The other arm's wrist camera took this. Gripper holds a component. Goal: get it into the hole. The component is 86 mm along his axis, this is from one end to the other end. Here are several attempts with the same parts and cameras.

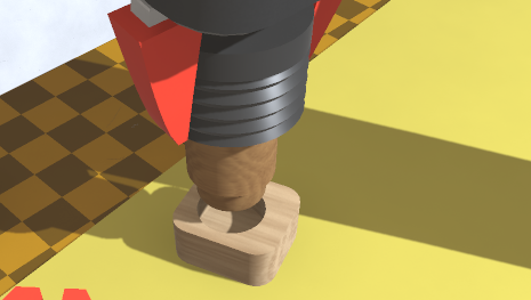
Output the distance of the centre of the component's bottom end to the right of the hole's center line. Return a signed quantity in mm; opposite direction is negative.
0

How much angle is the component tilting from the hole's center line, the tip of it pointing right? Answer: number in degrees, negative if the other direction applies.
0

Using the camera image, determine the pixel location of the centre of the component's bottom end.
(231, 188)

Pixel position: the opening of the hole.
(231, 207)

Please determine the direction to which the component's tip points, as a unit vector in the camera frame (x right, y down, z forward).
[-0.01, 0.62, 0.79]

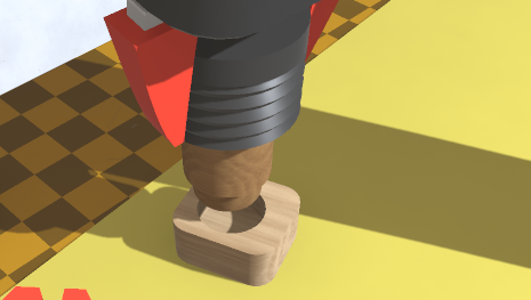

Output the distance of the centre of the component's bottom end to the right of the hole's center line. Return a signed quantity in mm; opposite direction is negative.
-2

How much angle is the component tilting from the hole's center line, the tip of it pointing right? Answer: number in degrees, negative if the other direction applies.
0

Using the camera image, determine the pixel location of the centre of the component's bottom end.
(227, 187)

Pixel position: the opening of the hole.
(231, 207)

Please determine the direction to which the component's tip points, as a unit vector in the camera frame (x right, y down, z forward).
[-0.02, 0.60, 0.80]

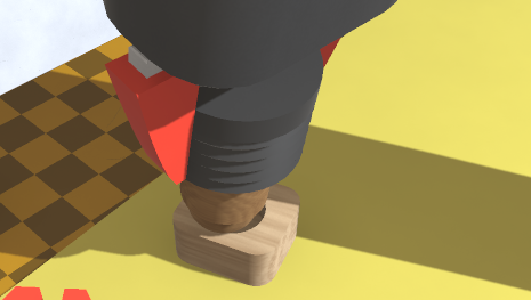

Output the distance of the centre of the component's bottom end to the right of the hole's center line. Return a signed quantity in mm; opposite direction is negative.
-4

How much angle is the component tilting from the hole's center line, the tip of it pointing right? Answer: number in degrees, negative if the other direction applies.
-5

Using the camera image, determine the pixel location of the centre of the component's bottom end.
(222, 206)

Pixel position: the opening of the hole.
(231, 207)

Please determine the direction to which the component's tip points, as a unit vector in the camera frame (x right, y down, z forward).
[-0.10, 0.49, 0.87]

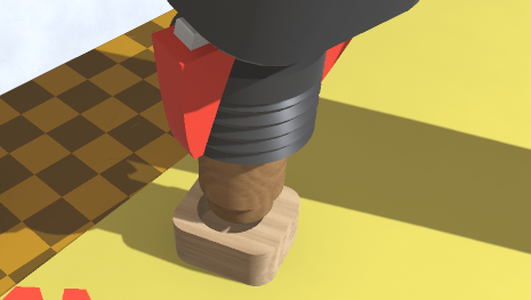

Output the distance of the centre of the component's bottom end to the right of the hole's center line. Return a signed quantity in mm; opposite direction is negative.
+4

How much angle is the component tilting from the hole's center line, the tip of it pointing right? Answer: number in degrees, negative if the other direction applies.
-2

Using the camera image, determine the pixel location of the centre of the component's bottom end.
(240, 200)

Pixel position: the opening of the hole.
(231, 207)

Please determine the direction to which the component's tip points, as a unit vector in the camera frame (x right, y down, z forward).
[-0.04, 0.62, 0.78]

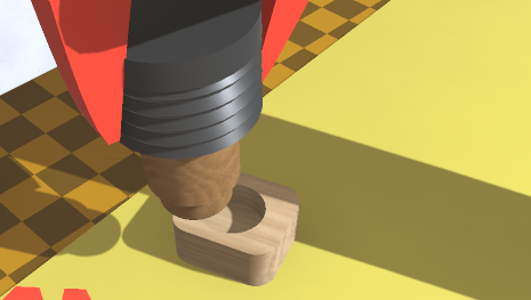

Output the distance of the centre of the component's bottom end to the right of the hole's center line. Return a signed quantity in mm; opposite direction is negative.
-15

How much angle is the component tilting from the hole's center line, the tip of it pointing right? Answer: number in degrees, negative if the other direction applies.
+3

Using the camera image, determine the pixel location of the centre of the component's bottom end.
(196, 193)

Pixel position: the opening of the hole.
(231, 207)

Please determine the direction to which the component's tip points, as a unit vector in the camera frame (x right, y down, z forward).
[0.04, 0.58, 0.81]

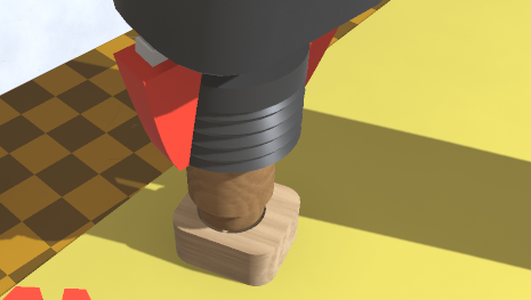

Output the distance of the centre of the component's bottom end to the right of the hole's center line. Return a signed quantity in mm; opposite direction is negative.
0

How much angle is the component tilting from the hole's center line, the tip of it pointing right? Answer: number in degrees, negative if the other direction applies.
0

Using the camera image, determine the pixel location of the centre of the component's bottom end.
(231, 207)

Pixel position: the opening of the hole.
(231, 207)

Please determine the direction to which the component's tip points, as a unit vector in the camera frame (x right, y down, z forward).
[-0.01, 0.62, 0.79]
